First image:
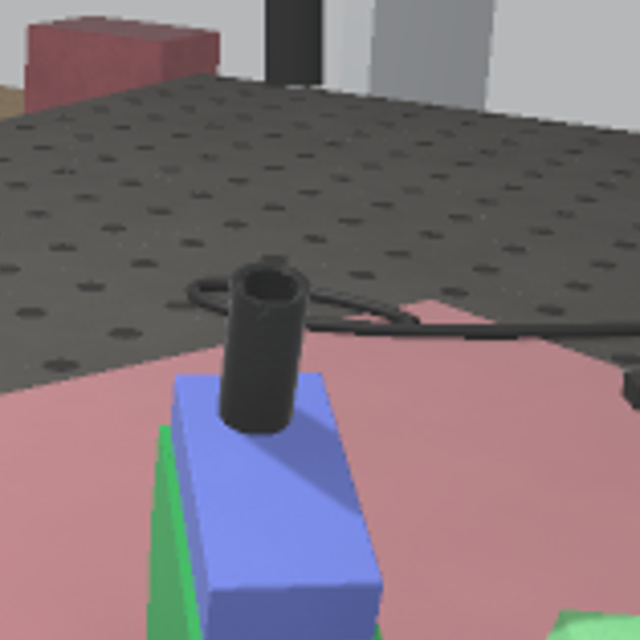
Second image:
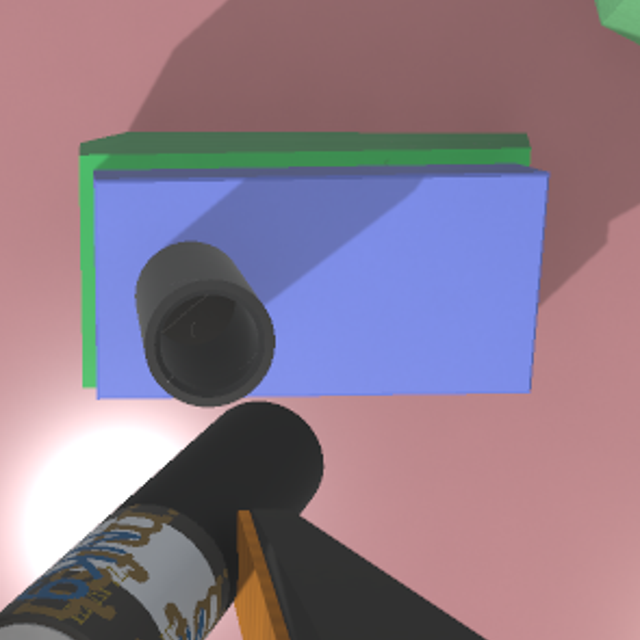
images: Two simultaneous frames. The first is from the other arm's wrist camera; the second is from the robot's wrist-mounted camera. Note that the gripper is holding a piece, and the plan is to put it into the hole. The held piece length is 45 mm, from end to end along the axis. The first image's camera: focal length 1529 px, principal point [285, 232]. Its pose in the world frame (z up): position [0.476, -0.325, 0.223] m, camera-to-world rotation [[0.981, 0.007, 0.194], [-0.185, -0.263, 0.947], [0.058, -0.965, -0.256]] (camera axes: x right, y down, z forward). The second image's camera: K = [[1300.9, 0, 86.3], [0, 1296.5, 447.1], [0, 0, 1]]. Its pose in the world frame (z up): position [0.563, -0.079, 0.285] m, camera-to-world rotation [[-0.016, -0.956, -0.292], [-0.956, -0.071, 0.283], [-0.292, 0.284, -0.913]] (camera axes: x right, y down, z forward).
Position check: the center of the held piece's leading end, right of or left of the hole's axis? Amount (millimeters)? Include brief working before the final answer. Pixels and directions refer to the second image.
Leading end at [264, 458], hole at [209, 344]
Gap along the axis ≈ 42.8 mm
Pushed straight in, it lands at [217, 349]
Its miss has a component of 7.4 px right
Scale that way ≈ 8.56 px/mm
Offset = 7.4 / 8.56 = 0.9 mm
Final answer: right, 0.9 mm
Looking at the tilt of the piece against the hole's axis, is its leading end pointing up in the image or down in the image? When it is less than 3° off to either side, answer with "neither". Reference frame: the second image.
neither
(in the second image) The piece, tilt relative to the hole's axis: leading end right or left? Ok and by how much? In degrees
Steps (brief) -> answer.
Leading end at [264, 458]
30 mm back along its center line: [132, 600]
If it were straight, that would be at [326, 600]
The difference has a component of 188.4 px left
At about 15.52 px/mm, that's 188.4 / 15.52 = 12.1 mm
Its tail end leans asin(12.1 / 30) = 24° that way, so its leading end points right
Final answer: right, 24°
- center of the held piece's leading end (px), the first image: [294, 86]
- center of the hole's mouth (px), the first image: [271, 283]
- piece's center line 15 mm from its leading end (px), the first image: [294, 1]
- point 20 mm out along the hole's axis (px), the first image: [282, 194]
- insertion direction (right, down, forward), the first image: [-0.11, 0.85, 0.52]
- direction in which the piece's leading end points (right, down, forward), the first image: [0.00, 0.99, 0.15]
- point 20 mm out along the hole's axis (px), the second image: [227, 386]
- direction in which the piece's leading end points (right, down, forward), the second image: [0.41, -0.30, 0.86]
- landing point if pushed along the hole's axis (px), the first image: [269, 285]
